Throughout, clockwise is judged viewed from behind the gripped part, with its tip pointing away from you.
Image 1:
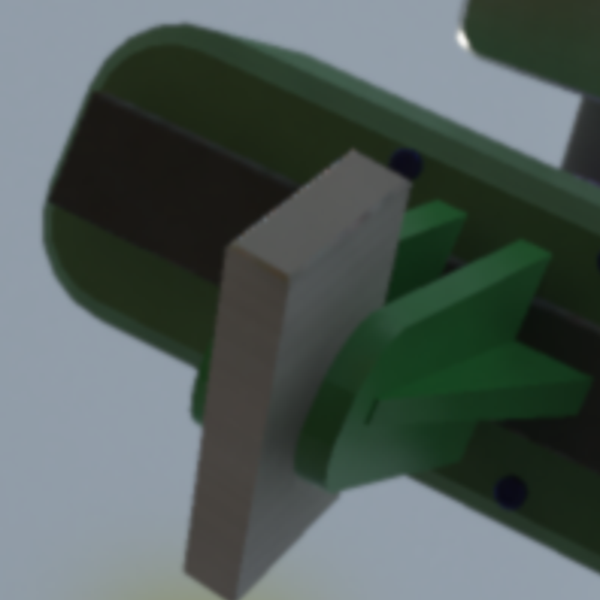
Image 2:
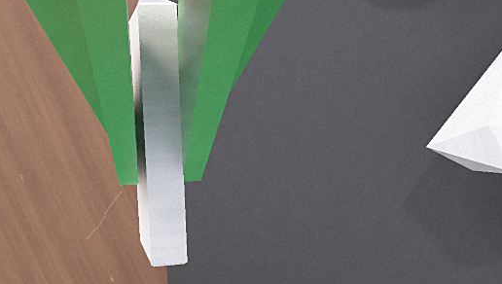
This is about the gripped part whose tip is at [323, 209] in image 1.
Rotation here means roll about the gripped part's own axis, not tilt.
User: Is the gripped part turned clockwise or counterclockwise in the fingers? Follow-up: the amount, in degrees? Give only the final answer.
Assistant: Counterclockwise, 5.9 degrees
